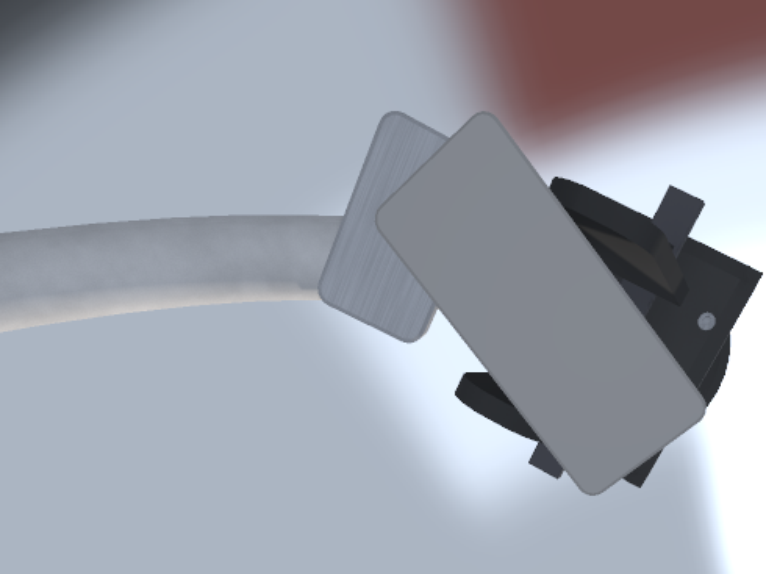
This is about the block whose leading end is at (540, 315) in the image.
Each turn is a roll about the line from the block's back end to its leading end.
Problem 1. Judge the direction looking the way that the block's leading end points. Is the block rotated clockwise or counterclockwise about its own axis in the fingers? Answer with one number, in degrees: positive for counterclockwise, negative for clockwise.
25
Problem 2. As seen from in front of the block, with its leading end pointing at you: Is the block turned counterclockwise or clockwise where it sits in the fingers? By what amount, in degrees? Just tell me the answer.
clockwise, 25°
